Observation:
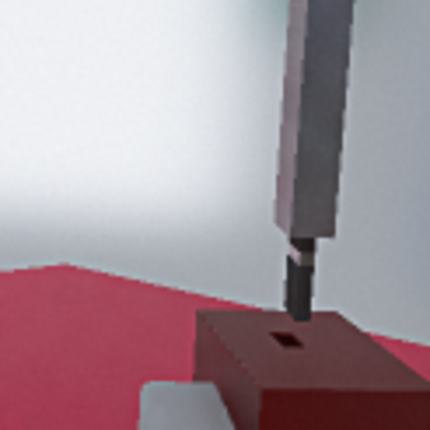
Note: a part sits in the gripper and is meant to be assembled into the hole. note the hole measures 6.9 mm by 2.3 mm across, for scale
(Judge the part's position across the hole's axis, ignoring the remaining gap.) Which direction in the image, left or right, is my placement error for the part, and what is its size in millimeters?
Right, 0.7 mm
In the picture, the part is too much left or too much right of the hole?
Too much right
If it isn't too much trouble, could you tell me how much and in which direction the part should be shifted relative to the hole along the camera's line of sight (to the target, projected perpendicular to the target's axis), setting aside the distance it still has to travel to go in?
4.8 mm away from the camera
